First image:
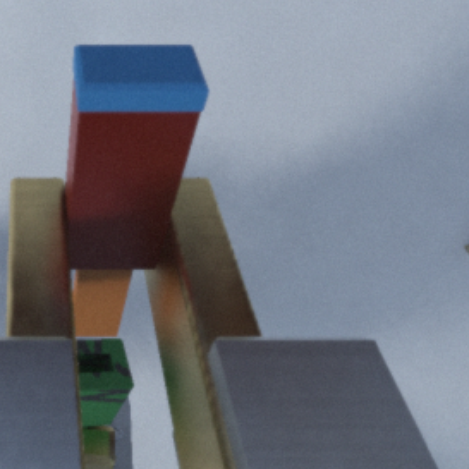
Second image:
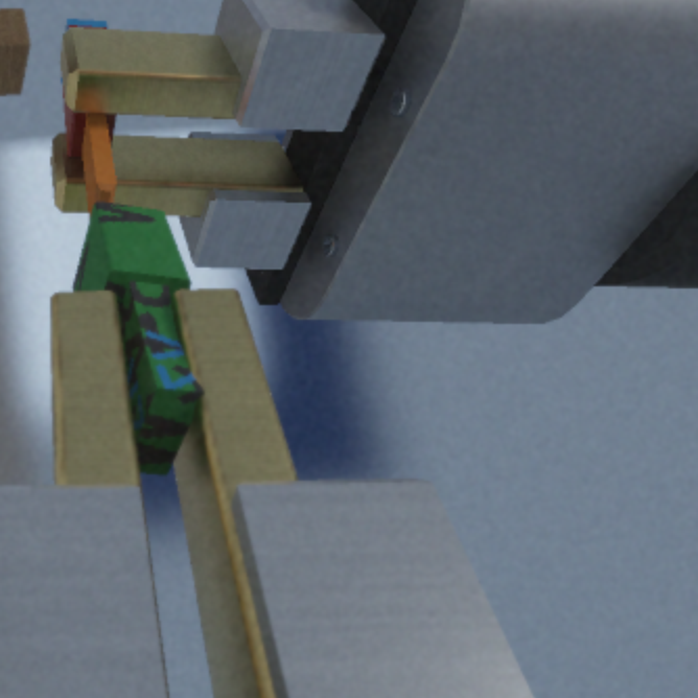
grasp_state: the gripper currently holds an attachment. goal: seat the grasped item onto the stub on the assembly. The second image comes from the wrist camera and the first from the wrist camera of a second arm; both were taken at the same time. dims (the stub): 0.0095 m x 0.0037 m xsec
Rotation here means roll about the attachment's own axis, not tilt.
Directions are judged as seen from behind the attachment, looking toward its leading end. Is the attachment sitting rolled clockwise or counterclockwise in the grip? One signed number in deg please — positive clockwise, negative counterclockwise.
11.4
